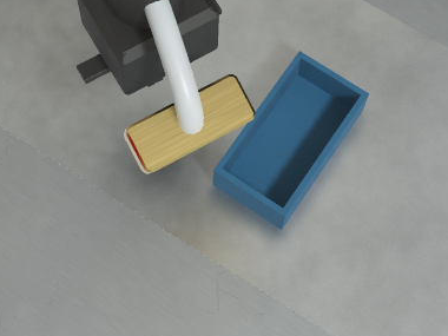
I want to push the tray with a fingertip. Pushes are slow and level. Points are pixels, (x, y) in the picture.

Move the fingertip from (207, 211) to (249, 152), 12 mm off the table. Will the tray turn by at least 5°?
Yes
